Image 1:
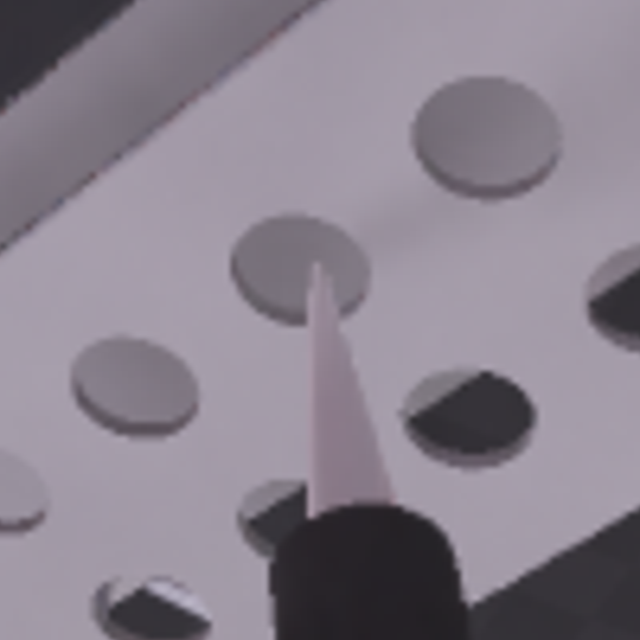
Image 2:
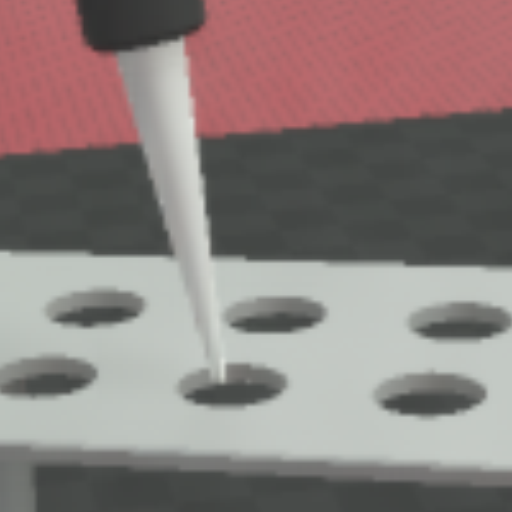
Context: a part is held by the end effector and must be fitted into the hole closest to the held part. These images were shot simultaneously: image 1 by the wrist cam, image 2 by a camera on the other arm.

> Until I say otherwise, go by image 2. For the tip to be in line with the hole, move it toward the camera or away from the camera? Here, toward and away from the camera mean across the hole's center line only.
Toward
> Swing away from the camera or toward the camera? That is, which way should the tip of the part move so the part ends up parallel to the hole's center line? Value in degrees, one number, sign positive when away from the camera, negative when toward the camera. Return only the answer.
8
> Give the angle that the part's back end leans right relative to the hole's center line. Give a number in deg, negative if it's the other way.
-9
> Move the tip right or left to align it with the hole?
Right
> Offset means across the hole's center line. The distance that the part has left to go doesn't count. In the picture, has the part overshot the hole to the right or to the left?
It has overshot to the left.
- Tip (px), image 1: (317, 270)
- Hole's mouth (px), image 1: (300, 272)
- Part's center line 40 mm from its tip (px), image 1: (370, 616)
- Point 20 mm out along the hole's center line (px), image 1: (265, 437)
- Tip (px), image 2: (219, 379)
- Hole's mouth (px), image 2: (232, 385)
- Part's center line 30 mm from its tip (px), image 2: (158, 89)
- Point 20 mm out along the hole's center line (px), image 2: (223, 196)
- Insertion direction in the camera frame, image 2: [0.06, 0.91, 0.42]
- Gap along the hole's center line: 0 mm
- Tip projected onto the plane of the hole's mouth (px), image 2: (219, 382)
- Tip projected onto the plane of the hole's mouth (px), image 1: (318, 268)
